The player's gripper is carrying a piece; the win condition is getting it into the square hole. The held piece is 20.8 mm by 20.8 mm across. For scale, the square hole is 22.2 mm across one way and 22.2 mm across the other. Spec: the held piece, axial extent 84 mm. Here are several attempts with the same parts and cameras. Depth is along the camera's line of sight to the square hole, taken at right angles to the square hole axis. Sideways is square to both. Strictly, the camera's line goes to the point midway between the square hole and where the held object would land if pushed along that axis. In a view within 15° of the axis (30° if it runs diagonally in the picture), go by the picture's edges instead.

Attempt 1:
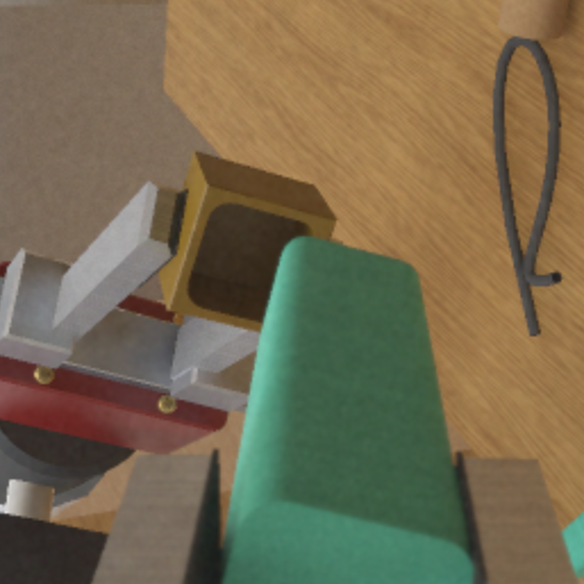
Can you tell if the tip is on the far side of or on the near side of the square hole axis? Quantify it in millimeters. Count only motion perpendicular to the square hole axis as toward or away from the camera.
near side, 11.9 mm
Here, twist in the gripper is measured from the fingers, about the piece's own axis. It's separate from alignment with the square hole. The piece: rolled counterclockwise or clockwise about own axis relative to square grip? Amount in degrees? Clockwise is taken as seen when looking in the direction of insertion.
clockwise, 15°
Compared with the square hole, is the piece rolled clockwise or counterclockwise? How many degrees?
counterclockwise, 4°
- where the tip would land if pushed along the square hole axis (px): (272, 191)

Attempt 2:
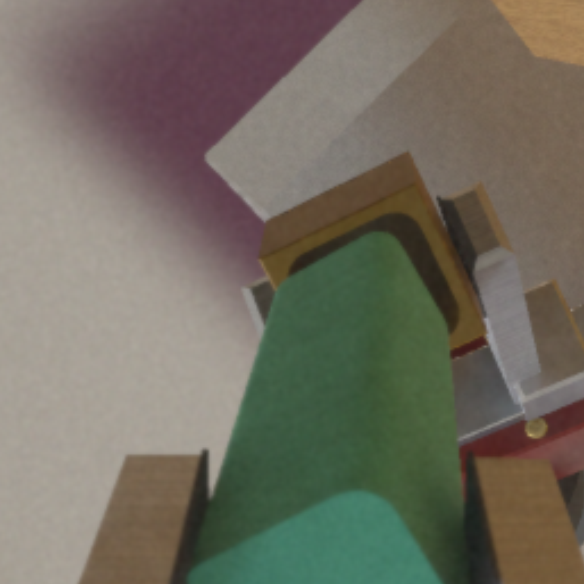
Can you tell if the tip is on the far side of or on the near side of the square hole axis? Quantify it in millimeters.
near side, 0.2 mm
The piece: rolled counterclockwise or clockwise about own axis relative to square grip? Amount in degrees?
counterclockwise, 31°
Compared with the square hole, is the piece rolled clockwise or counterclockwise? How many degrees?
counterclockwise, 4°
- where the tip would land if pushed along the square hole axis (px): (360, 296)

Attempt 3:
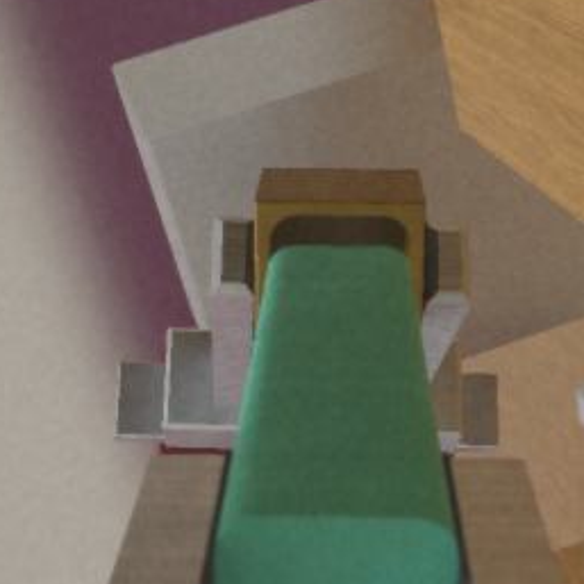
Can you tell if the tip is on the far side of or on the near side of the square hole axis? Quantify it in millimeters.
0.0 mm
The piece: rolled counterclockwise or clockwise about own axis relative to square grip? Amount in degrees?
0°
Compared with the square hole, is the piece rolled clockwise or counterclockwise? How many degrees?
0°
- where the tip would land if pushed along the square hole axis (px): (339, 283)
